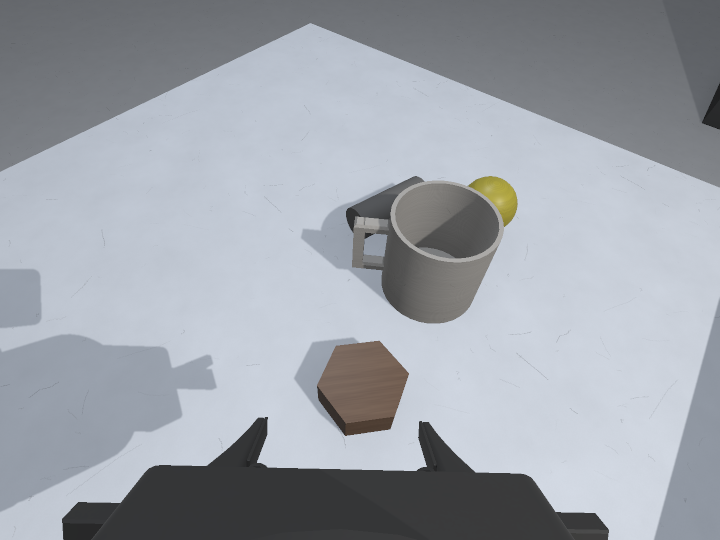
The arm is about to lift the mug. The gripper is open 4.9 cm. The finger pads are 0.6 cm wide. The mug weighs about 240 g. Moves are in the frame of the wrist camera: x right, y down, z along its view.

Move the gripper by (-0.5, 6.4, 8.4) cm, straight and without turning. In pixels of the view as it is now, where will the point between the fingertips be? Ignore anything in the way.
(341, 489)

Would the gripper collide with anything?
No

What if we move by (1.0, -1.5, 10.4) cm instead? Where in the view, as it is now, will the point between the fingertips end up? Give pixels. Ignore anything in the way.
(368, 333)

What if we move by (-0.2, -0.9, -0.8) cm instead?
(334, 409)
